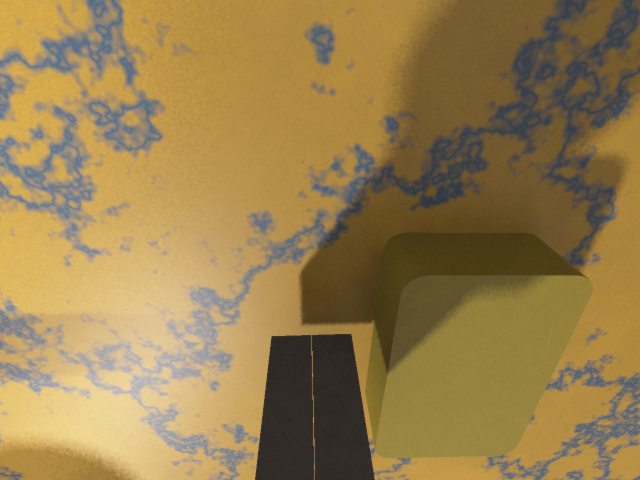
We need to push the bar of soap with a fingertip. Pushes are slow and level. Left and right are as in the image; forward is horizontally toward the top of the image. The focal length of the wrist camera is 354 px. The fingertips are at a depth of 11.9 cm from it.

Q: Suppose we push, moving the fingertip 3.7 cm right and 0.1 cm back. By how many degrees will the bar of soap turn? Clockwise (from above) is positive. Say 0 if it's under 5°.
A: 0

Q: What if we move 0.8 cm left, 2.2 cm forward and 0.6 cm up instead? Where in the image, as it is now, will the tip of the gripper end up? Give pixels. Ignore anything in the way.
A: (283, 320)

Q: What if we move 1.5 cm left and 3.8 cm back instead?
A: (274, 429)
